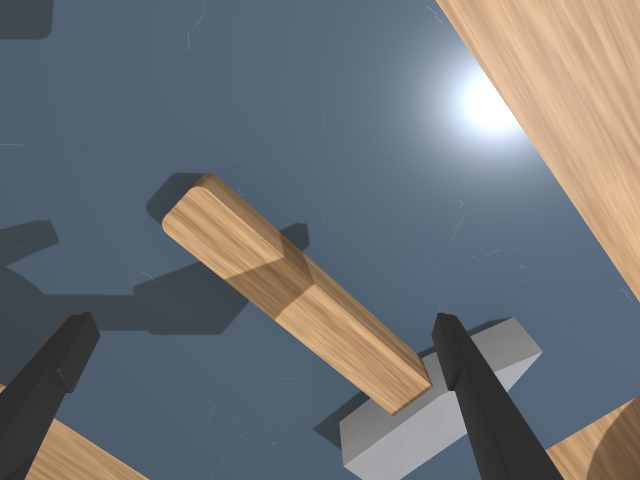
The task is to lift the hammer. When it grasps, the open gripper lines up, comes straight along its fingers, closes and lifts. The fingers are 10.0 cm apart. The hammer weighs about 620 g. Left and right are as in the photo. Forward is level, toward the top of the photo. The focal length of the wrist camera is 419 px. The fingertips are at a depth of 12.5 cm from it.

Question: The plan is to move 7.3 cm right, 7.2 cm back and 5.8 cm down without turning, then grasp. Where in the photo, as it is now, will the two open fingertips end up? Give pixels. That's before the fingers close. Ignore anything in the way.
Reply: (331, 378) and (529, 377)

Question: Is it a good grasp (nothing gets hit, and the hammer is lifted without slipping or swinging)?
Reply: No.

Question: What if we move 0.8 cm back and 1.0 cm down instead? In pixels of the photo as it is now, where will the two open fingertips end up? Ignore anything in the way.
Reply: (115, 327) and (423, 327)

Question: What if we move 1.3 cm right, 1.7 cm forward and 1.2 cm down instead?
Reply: (147, 252) and (469, 254)
